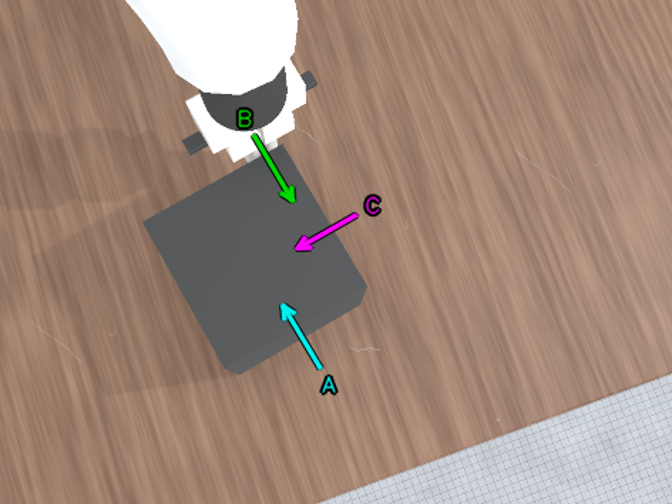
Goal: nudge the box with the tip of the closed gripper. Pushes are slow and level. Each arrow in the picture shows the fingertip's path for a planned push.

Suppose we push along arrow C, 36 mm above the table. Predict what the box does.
It slides along with almost no turn.
